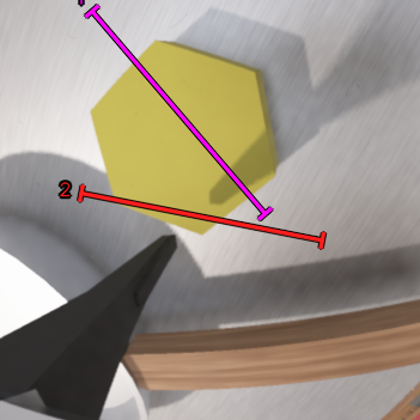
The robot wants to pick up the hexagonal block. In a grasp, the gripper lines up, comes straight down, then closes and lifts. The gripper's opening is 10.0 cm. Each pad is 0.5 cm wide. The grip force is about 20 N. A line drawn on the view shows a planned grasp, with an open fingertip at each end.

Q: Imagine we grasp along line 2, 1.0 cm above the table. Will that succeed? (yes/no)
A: no
